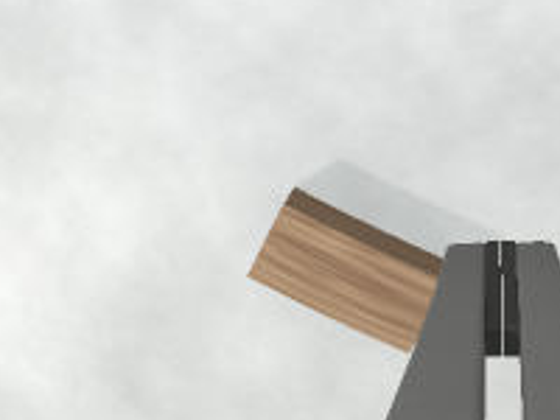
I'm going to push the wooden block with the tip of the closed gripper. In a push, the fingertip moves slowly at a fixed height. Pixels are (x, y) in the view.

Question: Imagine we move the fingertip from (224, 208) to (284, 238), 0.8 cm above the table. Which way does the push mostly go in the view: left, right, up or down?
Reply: right

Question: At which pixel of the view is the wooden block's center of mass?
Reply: (350, 271)

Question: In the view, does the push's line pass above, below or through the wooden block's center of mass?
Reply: Through it

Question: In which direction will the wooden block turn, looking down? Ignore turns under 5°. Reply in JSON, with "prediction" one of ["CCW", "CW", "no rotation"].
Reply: {"prediction": "no rotation"}
